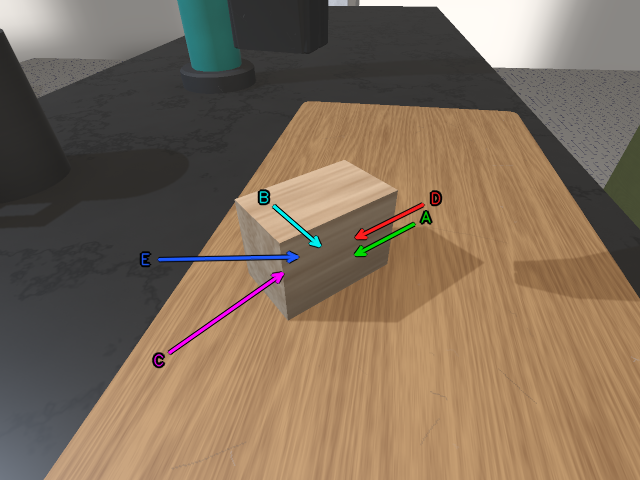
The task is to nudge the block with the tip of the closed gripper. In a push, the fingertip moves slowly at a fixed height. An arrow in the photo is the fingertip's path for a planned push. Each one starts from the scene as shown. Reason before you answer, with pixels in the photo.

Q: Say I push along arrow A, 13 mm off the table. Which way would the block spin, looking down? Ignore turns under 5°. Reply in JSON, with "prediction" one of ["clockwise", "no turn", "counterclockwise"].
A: Center of mass: [318, 234]
Path: [413, 224] to [356, 254]
Looking along the push, its line passes 14 mm left of the center of mass.
Pushing on the left turns it clockwise.
Answer: {"prediction": "clockwise"}

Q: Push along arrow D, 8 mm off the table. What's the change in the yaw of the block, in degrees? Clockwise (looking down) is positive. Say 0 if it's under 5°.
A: Center of mass: [318, 234]
Path: [422, 204] to [356, 237]
The line of the push goes through the center of mass.
That leaves almost no lever to turn it.
Answer: 0
